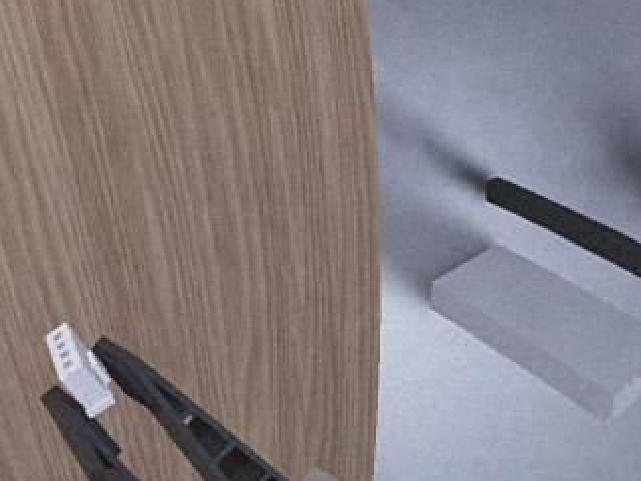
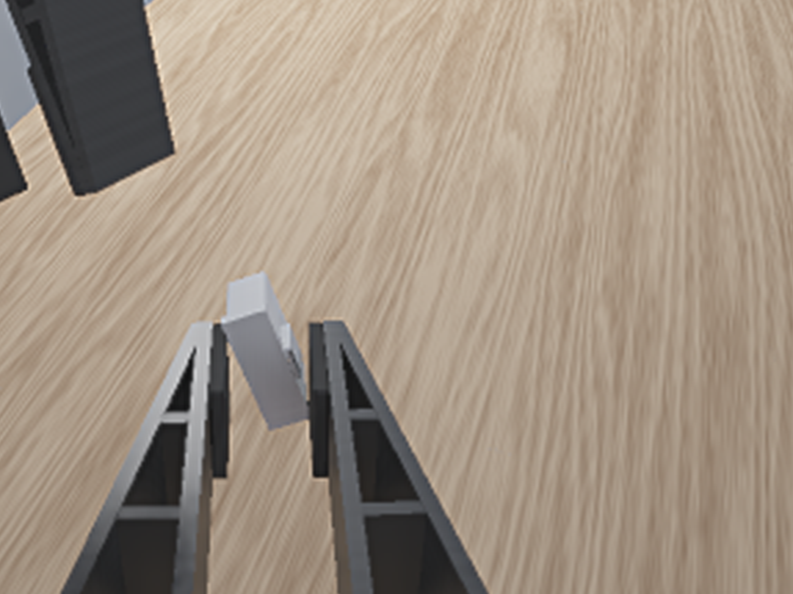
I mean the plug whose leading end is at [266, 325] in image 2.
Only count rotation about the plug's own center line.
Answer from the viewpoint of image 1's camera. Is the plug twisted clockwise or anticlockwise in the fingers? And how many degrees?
clockwise, 19 degrees

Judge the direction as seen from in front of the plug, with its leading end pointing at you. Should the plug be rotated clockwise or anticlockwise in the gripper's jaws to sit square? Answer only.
anticlockwise

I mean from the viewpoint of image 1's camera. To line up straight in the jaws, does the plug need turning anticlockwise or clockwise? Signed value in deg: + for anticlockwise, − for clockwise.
19

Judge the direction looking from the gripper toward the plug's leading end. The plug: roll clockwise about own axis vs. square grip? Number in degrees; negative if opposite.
-19

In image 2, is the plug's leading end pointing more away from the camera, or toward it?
away
